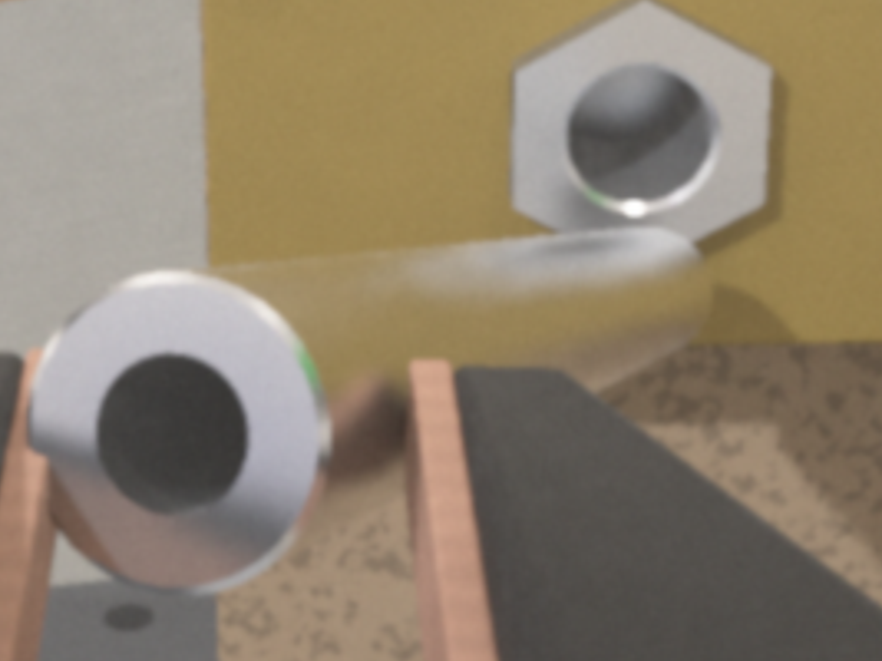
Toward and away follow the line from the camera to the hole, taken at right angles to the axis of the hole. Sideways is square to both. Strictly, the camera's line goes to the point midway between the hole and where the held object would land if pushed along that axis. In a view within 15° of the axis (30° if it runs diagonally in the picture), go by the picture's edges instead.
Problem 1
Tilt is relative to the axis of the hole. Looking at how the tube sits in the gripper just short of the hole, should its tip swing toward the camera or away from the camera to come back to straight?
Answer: Its tip should swing 26° toward the camera.
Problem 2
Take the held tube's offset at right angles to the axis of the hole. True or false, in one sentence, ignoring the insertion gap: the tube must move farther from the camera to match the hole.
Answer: False, it must not move farther from the camera.
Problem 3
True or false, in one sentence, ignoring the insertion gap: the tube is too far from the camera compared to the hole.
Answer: True, it is too far from the camera.
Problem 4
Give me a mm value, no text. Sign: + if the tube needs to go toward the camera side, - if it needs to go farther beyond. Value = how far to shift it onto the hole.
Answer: 8
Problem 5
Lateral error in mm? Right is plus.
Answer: -4 mm
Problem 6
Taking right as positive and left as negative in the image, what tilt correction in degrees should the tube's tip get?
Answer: -7°
